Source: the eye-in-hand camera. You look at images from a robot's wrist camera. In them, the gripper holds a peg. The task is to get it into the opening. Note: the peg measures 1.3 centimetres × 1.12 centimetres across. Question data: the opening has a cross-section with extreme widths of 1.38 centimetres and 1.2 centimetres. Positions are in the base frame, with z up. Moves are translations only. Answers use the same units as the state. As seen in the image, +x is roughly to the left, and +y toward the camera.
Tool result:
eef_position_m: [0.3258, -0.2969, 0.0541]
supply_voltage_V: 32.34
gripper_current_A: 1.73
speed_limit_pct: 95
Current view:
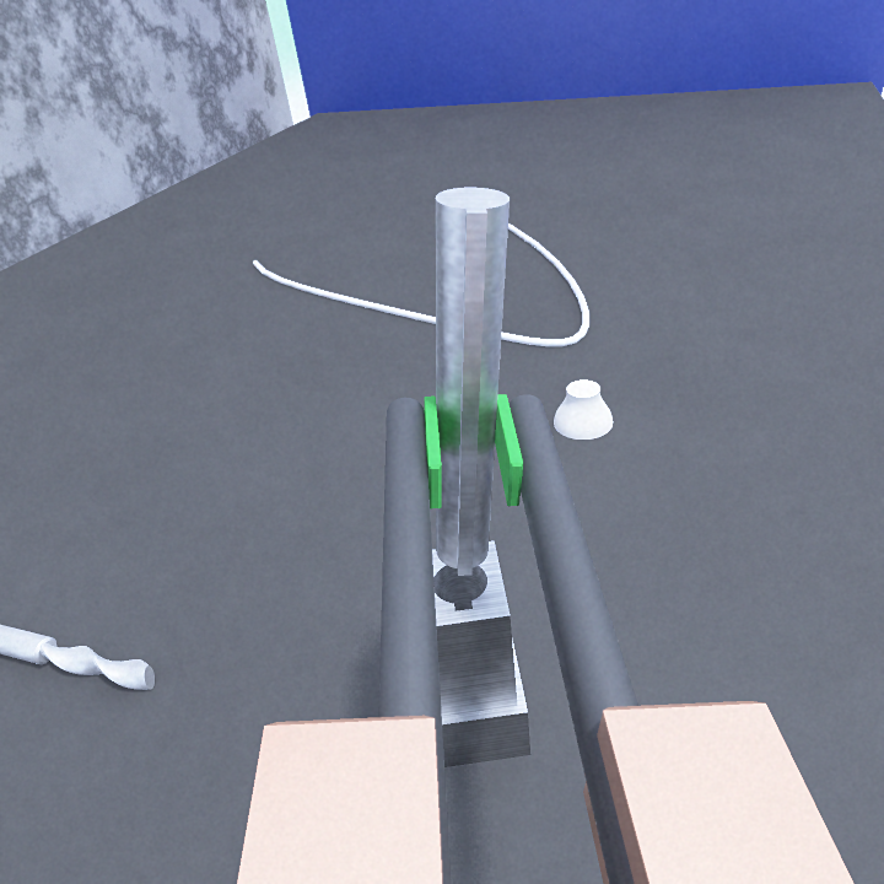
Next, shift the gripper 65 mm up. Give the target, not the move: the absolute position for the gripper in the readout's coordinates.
[0.3258, -0.2969, 0.1191]
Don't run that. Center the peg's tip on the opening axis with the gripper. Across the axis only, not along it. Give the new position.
[0.3272, -0.2941, 0.0541]
